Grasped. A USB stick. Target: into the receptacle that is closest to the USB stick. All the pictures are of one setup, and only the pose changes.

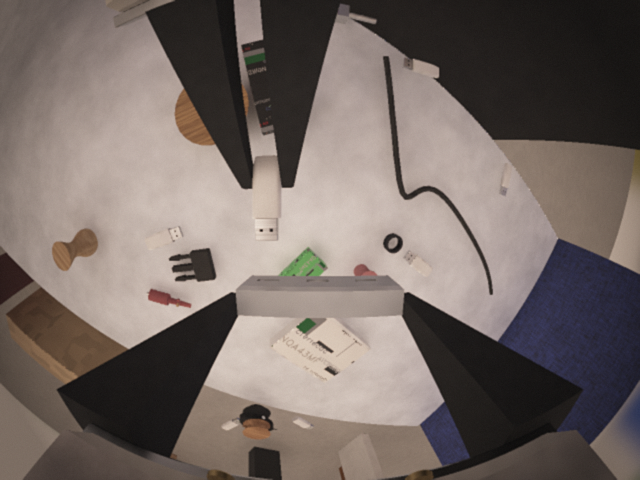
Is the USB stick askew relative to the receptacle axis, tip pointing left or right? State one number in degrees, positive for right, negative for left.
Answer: 0
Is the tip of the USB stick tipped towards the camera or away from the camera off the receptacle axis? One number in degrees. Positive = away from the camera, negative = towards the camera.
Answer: 0

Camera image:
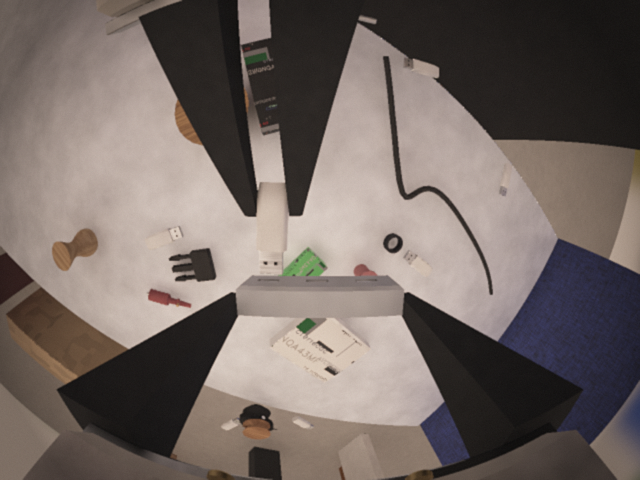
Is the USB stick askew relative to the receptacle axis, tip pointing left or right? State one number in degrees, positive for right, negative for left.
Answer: -2
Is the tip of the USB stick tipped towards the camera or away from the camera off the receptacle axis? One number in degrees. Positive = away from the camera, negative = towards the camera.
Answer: 5

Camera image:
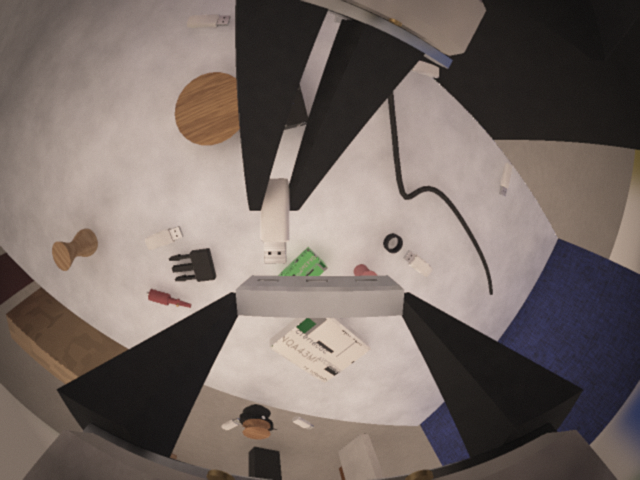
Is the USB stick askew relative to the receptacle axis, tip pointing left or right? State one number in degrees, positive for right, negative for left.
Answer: 0
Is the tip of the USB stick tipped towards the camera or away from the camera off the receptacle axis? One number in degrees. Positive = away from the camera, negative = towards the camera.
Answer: 0
